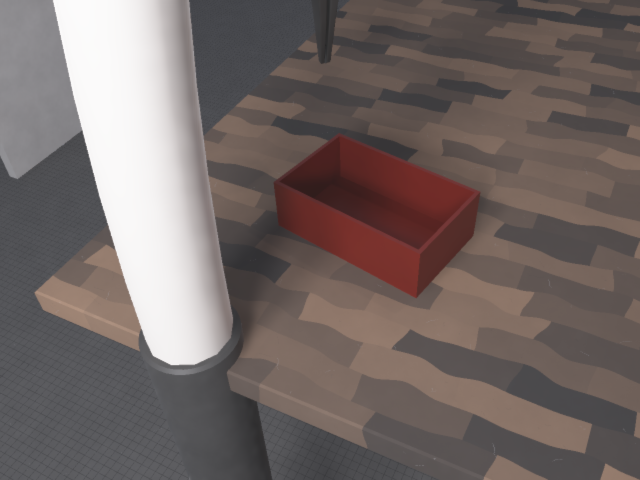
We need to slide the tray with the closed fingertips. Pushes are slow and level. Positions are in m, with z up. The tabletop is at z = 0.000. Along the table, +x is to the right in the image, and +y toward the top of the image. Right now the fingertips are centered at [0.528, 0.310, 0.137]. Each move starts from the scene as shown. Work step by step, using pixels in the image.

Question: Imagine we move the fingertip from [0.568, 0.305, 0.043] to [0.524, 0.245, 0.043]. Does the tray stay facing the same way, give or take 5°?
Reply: Center of mass: [374, 215]
Path: [363, 140] to [325, 174]
Looking along the push, its line passes 0.066 m right of the center of mass.
Pushing on the right turns it counterclockwise.
Answer: No

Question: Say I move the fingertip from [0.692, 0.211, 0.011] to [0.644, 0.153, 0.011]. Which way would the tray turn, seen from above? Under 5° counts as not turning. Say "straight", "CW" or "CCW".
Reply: Center of mass: [374, 215]
Path: [487, 213] to [449, 253]
Looking along the push, its line passes 0.085 m left of the center of mass.
Pushing on the left turns it clockwise.
Answer: CW

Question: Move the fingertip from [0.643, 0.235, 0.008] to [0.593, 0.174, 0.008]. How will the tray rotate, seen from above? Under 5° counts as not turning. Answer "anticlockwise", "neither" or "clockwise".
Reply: Center of mass: [374, 215]
Path: [437, 201] to [395, 242]
Looking along the push, its line passes 0.032 m left of the center of mass.
Pushing on the left turns it clockwise.
Answer: clockwise

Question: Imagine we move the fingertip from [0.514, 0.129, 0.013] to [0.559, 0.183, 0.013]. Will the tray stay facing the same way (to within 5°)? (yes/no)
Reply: Center of mass: [374, 215]
Path: [316, 273] to [360, 233]
The line of the push goes through the center of mass.
That leaves almost no lever to turn it.
Answer: yes

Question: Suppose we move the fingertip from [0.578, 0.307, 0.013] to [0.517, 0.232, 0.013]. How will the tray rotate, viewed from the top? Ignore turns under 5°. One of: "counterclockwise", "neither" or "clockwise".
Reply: Center of mass: [374, 215]
Path: [372, 160] to [319, 203]
Looking along the push, its line passes 0.063 m right of the center of mass.
Pushing on the right turns it counterclockwise.
Answer: counterclockwise

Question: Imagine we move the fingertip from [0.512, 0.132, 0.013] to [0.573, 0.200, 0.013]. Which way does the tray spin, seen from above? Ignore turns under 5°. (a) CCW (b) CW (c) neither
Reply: Center of mass: [374, 215]
Path: [314, 271] to [373, 221]
The line of the push goes through the center of mass.
That leaves almost no lever to turn it.
Answer: c
